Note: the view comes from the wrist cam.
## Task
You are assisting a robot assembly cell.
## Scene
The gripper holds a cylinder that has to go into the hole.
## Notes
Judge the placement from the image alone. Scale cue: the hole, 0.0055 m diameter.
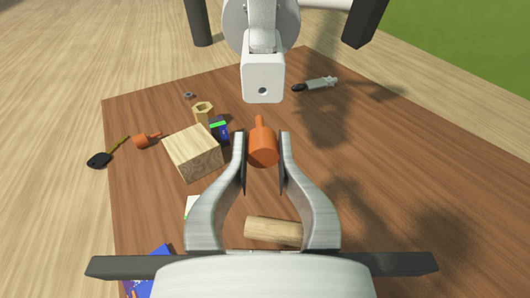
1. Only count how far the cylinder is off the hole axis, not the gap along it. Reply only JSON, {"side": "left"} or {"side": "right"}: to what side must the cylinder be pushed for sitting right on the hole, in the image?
{"side": "right"}
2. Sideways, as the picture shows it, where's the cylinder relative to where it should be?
Too far left
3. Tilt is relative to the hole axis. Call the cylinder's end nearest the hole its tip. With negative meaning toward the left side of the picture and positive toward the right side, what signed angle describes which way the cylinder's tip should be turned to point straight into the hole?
+4°
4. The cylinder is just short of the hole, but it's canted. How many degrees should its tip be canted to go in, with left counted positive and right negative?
-4°
